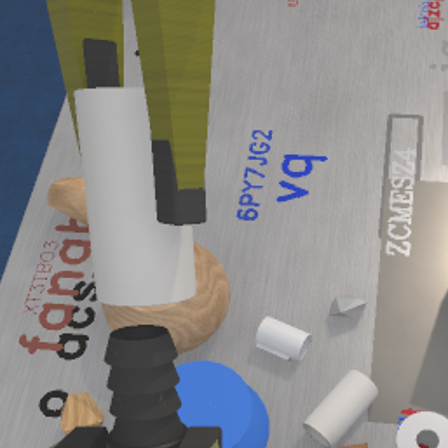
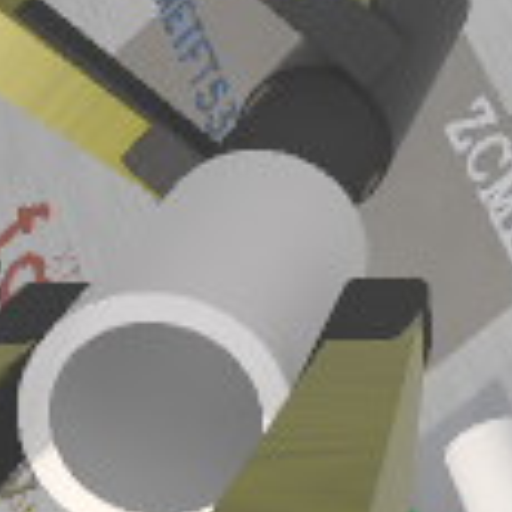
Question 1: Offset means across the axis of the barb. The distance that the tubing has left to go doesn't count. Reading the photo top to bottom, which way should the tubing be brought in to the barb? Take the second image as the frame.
Toward the top

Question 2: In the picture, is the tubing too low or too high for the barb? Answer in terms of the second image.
It's too low in the picture.

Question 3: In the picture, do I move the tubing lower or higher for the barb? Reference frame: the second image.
Move it higher in the picture.
